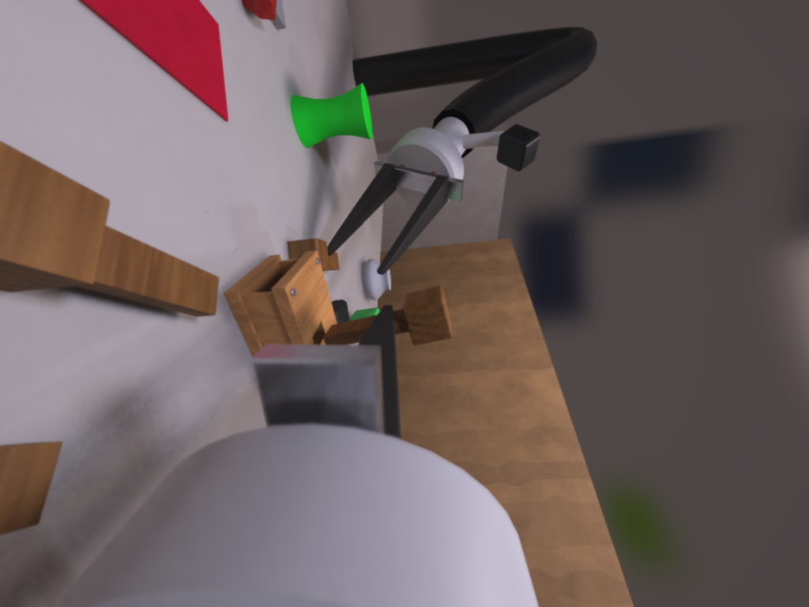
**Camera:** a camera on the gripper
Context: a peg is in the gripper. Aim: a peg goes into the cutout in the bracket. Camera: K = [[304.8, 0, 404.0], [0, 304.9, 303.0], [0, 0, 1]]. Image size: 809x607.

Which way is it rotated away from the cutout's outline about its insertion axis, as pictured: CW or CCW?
CW
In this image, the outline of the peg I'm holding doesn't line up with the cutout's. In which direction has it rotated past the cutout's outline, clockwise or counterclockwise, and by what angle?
Clockwise, 7.9°.
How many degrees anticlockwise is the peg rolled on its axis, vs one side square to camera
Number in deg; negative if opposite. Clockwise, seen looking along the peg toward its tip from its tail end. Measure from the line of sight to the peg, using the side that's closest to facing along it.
22.8
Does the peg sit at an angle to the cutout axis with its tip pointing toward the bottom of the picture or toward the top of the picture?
down
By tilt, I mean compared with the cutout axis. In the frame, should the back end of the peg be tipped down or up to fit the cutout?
down
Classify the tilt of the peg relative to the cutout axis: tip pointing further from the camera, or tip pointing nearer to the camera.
further
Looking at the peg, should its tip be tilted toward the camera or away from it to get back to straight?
toward
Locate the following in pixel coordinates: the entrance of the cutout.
(319, 335)
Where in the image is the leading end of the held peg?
(329, 336)
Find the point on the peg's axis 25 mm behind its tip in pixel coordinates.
(367, 328)
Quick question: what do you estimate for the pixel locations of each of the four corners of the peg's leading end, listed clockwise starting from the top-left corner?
(331, 325), (335, 336), (327, 349), (322, 337)
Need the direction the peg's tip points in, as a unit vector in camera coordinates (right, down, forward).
[-0.96, 0.22, 0.18]
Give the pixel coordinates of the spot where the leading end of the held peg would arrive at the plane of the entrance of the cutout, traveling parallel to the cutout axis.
(318, 337)
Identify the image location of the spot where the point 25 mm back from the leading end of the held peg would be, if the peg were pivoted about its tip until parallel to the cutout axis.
(369, 333)
